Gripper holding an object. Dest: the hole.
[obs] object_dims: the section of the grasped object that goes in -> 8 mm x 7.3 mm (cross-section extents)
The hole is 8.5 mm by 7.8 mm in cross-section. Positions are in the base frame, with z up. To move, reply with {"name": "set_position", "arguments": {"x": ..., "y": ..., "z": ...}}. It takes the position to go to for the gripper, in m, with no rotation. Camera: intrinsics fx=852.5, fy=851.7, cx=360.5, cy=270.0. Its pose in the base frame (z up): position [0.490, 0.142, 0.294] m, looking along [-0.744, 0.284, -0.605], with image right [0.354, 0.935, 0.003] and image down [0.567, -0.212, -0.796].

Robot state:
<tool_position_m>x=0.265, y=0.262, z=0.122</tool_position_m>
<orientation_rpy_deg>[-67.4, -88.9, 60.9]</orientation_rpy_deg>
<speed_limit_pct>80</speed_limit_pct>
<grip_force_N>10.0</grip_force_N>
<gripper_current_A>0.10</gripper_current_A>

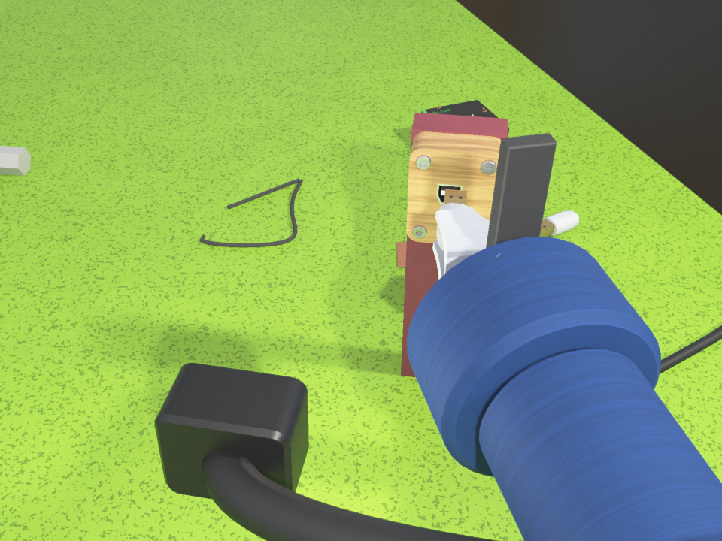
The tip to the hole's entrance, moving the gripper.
{"name": "set_position", "arguments": {"x": 0.253, "y": 0.266, "z": 0.116}}

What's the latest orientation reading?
[-67.4, -88.9, 60.9]

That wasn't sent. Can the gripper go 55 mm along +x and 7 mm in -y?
{"name": "set_position", "arguments": {"x": 0.320, "y": 0.255, "z": 0.122}}
